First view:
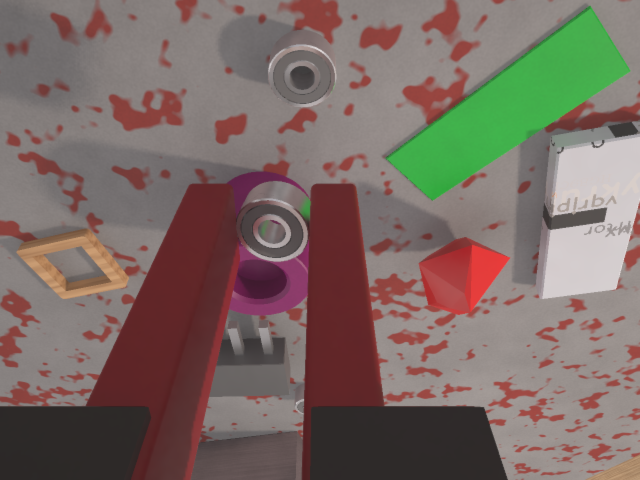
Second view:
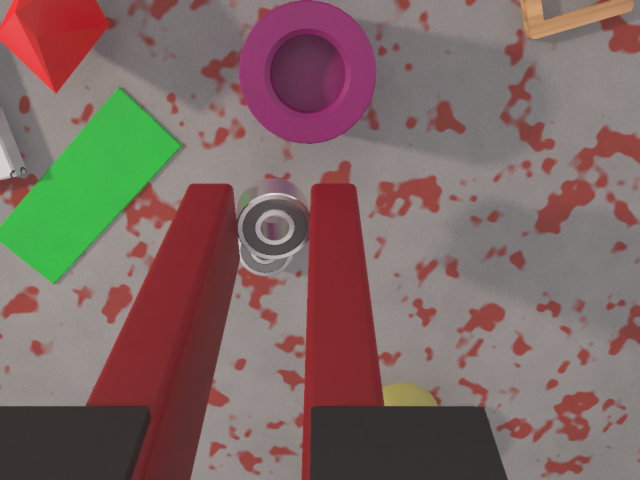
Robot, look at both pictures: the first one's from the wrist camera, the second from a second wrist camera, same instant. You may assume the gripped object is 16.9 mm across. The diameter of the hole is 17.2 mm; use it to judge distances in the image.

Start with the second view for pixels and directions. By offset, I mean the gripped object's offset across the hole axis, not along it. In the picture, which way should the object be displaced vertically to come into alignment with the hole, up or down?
Up

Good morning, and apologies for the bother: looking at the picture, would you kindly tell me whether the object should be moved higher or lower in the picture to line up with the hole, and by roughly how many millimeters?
Higher, by 30.6 mm

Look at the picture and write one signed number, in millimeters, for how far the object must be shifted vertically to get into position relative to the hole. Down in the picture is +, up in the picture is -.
-30.6 mm

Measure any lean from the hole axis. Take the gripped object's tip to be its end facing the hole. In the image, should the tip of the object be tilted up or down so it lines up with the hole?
down

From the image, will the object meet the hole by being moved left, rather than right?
No

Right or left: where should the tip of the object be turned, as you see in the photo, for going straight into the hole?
right

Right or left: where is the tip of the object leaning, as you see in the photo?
left

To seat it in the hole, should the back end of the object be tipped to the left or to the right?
left
